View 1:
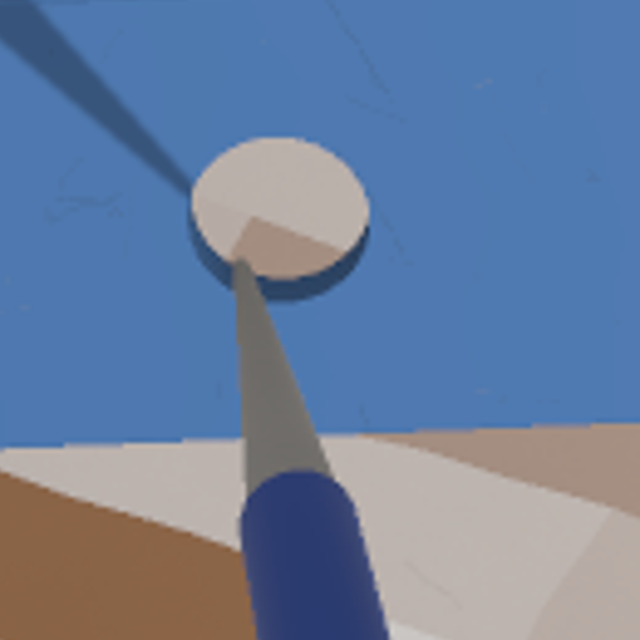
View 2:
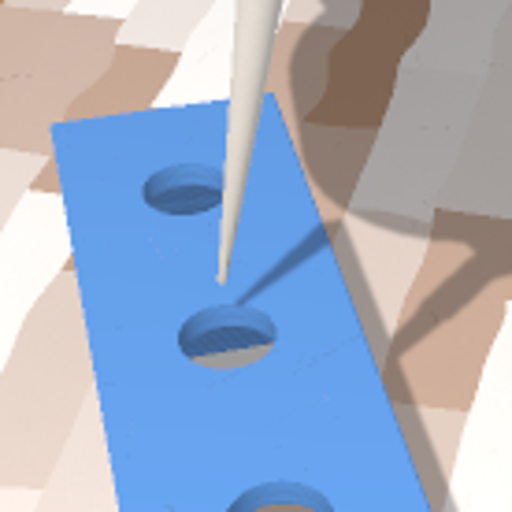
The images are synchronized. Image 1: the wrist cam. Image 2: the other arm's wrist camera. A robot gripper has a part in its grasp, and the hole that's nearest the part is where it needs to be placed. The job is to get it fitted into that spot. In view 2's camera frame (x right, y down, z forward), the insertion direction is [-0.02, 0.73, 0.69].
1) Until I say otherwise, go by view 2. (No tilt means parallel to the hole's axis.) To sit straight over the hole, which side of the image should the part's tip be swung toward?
Right

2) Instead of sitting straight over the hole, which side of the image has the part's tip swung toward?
Left

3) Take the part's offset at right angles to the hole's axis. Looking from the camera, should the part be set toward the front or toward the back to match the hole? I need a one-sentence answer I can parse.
It should be set toward the front.

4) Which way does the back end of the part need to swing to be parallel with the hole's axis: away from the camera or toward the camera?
Away

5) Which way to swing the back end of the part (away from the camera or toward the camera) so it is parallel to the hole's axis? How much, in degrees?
Away, 6 deg

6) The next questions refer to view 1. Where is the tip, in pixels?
(241, 265)

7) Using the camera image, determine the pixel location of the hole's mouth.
(278, 221)

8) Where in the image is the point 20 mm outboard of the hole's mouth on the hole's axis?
(265, 360)

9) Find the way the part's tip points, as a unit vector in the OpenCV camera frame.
[-0.08, -0.36, 0.93]

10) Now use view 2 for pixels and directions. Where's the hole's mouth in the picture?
(227, 335)

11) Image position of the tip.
(221, 281)

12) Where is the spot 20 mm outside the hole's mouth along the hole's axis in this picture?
(213, 206)

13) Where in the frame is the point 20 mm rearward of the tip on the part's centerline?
(238, 156)

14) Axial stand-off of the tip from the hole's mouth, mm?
7.0 mm

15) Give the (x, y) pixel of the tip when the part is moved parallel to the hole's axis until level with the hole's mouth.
(226, 324)

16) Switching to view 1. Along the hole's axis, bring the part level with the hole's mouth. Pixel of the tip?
(246, 219)
